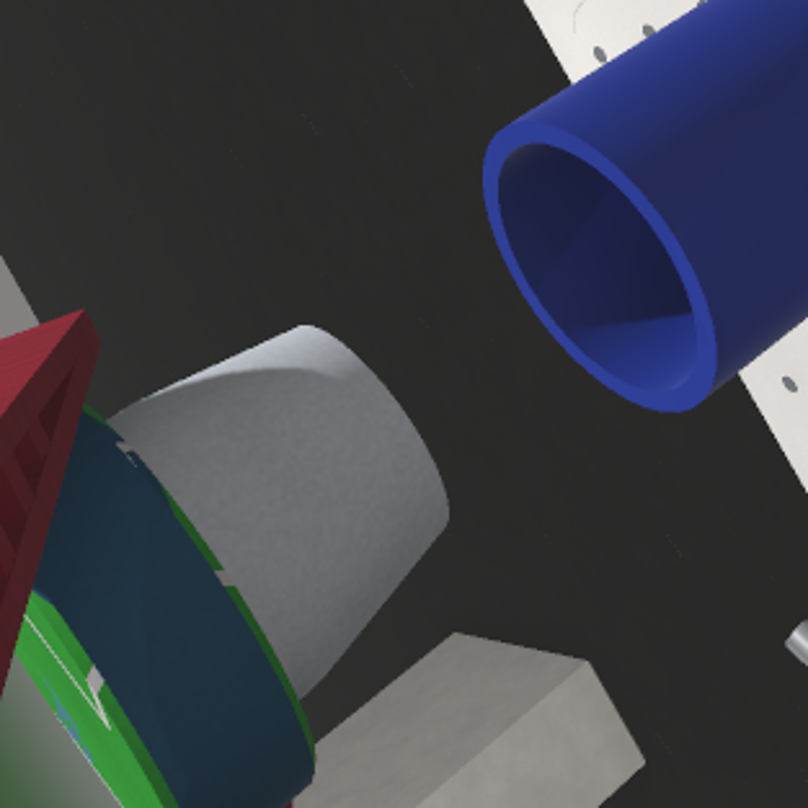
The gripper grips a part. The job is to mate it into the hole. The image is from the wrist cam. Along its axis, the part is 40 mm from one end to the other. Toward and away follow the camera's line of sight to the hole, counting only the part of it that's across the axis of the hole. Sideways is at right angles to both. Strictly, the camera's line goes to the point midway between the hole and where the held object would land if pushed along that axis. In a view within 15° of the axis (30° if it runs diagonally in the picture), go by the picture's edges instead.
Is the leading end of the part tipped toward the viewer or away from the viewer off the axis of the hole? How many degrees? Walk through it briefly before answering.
If it were straight, the part would be seen about 71° from end-on
It's seen about 72° from end-on
Its tail end leans 72 - 71 = 1° away from the viewer, so its leading end points toward the viewer
So: 1° toward
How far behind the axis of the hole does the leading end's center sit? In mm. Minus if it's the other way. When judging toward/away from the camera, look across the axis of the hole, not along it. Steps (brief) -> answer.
Leading end at [367, 428], hole at [592, 268]
Gap along the axis ≈ 36.8 mm
Pushed straight in, it lands at [614, 254]
Its miss has a component of 25.8 px toward the viewer
Scale that way ≈ 4.07 px/mm
Offset = 25.8 / 4.07 = 6.3 mm
So: -6.3
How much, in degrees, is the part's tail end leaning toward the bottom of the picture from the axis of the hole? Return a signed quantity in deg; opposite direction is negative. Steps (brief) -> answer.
Leading end at [367, 428]
30 mm back along its center line: [134, 609]
If it were straight, that would be at [127, 596]
The difference has a component of 14.0 px toward the bottom of the picture
At about 10.41 px/mm, that's 14.0 / 10.41 = 1.3 mm
Its tail end leans asin(1.3 / 30) = 2° that way, so its leading end points toward the top of the picture
So: 2
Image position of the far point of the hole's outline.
[541, 304]
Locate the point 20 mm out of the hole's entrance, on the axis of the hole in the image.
[466, 356]
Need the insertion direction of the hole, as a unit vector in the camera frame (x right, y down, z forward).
[0.77, -0.43, 0.46]
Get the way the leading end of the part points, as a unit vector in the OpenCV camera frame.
[0.75, -0.48, 0.45]
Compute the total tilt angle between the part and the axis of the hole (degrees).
3
